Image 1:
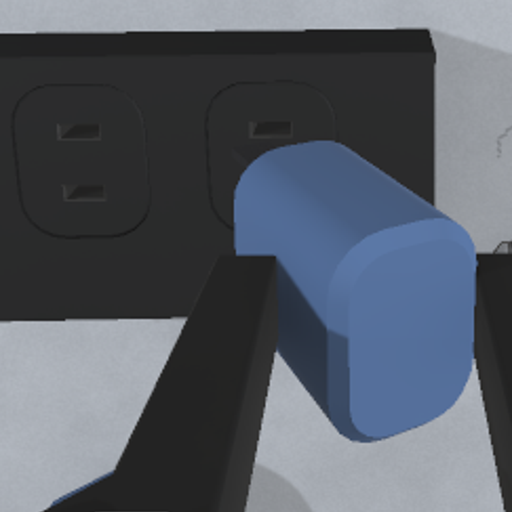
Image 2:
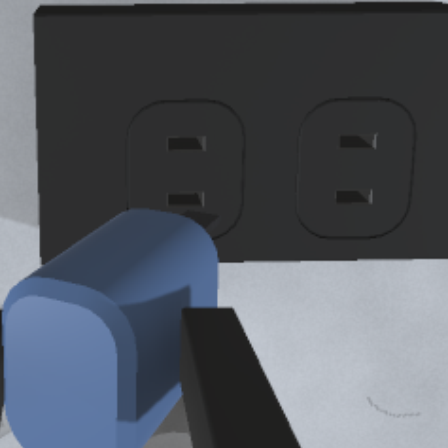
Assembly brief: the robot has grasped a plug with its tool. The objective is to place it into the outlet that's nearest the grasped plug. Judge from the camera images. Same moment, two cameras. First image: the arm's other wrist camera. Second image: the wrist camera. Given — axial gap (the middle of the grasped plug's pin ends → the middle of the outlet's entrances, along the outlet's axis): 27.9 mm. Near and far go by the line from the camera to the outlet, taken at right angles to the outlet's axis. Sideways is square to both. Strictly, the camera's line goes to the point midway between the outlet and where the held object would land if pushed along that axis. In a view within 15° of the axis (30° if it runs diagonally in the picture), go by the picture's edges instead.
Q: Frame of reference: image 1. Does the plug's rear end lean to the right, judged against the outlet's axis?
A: yes

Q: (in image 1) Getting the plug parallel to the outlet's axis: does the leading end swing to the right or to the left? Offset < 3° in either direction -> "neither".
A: right

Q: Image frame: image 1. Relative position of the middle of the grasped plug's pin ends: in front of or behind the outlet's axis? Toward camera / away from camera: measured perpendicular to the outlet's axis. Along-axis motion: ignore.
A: in front

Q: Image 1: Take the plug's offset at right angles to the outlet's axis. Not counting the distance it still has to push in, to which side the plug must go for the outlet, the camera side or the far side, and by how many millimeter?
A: To the far side, 5.8 mm.

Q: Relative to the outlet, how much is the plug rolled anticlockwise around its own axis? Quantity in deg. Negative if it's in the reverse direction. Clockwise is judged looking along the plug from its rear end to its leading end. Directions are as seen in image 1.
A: -1

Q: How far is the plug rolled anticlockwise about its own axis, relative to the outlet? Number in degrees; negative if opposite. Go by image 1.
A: -1

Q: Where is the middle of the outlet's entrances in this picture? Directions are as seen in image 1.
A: [272, 159]

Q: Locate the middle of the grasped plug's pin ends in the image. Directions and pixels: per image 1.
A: [251, 184]

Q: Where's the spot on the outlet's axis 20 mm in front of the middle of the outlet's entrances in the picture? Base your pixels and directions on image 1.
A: [259, 200]

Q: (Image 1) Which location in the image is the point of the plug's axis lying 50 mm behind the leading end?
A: [402, 329]

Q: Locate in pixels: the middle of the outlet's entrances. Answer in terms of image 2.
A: [185, 172]

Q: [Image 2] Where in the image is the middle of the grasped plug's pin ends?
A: [203, 248]

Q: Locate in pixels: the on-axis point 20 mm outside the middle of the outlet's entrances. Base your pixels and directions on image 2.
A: [197, 202]

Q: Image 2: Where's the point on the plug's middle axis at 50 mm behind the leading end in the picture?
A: [68, 377]

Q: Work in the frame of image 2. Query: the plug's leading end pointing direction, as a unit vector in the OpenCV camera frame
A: [0.45, -0.19, 0.87]

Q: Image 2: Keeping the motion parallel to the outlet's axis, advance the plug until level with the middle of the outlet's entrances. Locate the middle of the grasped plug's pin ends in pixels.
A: [186, 199]

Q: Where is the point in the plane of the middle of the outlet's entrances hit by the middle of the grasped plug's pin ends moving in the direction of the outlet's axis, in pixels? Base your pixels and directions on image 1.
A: [270, 129]

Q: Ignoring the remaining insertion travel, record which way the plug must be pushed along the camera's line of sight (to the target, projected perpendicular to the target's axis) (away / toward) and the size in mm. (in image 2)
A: Toward, 5.9 mm

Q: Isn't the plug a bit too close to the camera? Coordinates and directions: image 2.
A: No

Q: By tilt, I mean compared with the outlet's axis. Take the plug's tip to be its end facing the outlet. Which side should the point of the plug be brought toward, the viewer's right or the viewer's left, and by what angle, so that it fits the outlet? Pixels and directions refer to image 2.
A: The viewer's left, 26°

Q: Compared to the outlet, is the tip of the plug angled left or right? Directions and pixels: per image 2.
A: Right.
